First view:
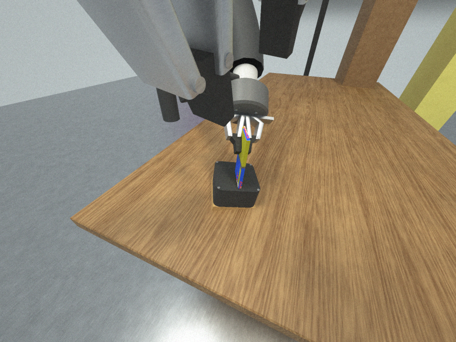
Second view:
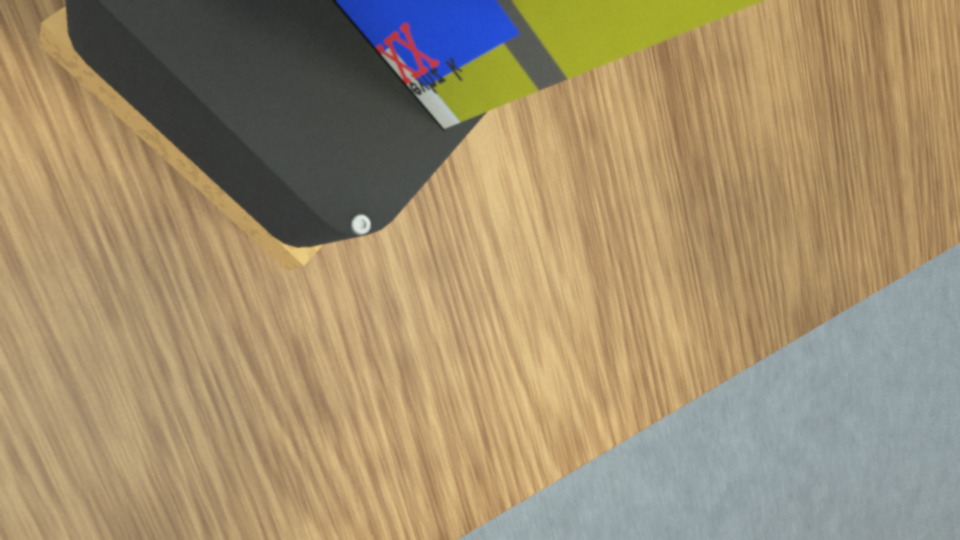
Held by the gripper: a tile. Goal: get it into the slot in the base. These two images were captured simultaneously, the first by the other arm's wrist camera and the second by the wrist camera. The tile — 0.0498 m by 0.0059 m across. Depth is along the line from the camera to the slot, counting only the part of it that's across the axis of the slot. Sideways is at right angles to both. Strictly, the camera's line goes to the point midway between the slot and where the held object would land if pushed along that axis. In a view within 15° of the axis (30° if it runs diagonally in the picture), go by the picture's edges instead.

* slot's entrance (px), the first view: (237, 179)
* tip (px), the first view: (237, 179)
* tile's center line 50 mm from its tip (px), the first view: (241, 158)
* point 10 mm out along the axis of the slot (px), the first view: (238, 175)
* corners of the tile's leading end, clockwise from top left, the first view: (234, 171), (237, 171), (241, 188), (237, 188)
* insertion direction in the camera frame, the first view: [-0.17, 0.77, 0.62]
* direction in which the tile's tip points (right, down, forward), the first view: [-0.10, 0.77, 0.63]
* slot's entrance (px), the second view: (385, 44)
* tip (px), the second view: (386, 43)
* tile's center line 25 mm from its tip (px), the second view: (430, 7)
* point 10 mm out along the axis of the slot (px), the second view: (402, 29)
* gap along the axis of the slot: 0.5 mm
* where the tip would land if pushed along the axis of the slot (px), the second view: (385, 44)
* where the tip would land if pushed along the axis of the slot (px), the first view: (237, 179)
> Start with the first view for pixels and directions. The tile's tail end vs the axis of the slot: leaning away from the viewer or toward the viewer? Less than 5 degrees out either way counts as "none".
none
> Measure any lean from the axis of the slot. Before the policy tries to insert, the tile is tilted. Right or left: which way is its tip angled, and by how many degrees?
Right, 4 degrees
